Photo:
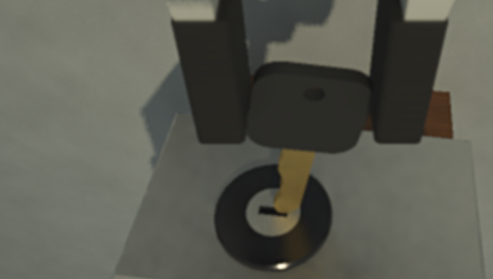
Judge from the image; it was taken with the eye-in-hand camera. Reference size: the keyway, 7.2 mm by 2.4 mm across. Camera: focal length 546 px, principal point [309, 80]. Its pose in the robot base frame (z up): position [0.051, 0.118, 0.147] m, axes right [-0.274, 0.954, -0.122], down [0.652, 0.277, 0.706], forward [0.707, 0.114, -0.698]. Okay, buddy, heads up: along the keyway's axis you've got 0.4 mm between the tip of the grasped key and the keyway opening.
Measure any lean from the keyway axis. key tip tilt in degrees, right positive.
-9
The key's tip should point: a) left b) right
b
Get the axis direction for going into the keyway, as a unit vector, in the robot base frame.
[0.96, 0.28, 0.00]
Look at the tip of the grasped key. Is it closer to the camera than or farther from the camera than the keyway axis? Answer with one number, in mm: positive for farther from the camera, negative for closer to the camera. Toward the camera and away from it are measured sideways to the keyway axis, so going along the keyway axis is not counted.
0
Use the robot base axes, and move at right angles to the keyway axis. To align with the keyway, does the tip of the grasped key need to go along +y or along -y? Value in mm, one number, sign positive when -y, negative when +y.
2
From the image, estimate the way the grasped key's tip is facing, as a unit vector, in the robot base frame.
[0.99, 0.11, -0.02]
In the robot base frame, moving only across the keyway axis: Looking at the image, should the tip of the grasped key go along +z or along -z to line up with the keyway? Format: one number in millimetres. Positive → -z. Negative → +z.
-1
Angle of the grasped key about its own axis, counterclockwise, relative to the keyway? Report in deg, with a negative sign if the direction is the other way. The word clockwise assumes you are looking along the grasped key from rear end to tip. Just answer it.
7
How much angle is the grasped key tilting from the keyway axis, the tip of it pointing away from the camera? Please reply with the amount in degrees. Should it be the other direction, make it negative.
3
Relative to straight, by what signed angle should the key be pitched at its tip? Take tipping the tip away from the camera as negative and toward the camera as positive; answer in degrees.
+3°
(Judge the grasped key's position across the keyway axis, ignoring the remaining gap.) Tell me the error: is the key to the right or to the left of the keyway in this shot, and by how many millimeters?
To the right, 2 millimeters
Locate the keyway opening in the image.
[273, 211]
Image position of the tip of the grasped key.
[283, 208]
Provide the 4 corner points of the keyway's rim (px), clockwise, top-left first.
[259, 205], [288, 208], [287, 217], [257, 214]
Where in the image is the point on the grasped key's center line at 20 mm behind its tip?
[294, 163]
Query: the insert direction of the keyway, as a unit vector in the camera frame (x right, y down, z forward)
[0.00, 0.70, 0.71]
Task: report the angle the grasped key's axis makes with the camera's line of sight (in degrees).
30
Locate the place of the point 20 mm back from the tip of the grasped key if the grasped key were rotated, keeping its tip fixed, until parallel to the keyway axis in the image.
[279, 159]
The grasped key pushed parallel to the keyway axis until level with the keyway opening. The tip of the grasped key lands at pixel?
[283, 209]
